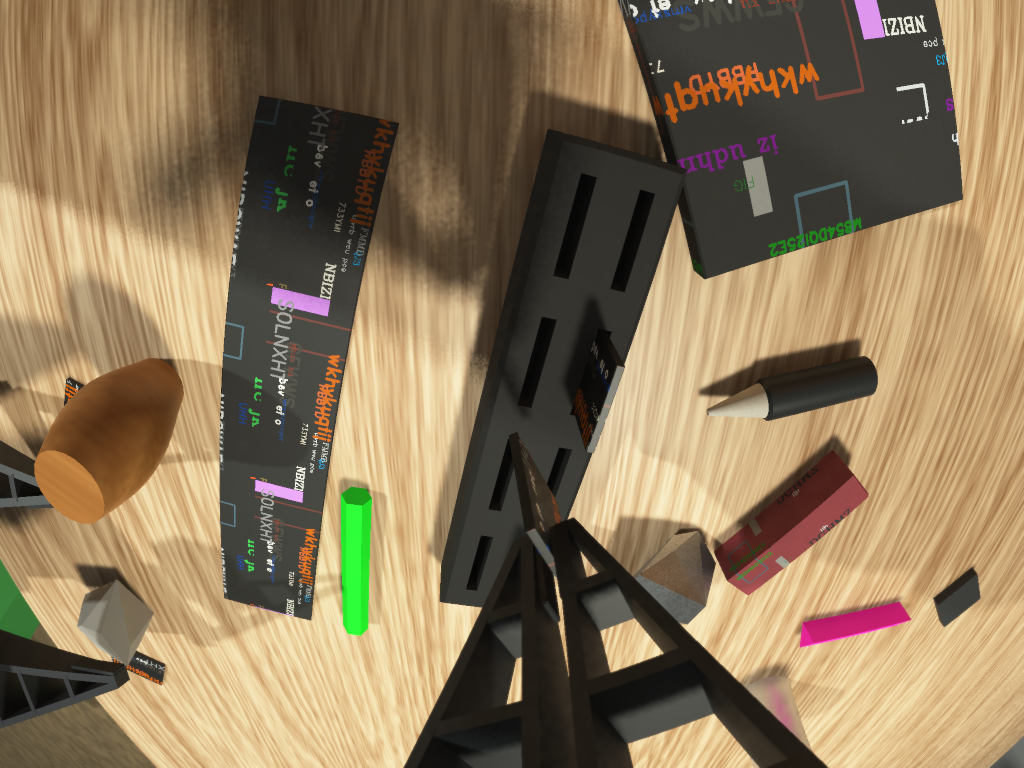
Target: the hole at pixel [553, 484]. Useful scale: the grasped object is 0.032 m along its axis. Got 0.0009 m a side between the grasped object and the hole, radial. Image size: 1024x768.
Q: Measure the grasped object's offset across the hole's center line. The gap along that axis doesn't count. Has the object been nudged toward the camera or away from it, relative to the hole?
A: Toward it
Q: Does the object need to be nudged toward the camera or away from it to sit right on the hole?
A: Away from it
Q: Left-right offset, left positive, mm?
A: 4 mm
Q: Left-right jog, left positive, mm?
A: -4 mm
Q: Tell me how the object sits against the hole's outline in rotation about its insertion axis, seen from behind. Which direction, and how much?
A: Counterclockwise, 39 degrees
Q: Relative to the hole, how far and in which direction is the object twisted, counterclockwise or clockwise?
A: It's twisted 39° counterclockwise.
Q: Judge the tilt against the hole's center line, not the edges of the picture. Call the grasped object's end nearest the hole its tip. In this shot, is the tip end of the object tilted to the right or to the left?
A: It's tilted to the left.
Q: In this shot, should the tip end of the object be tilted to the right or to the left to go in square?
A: It should be tilted to the right.
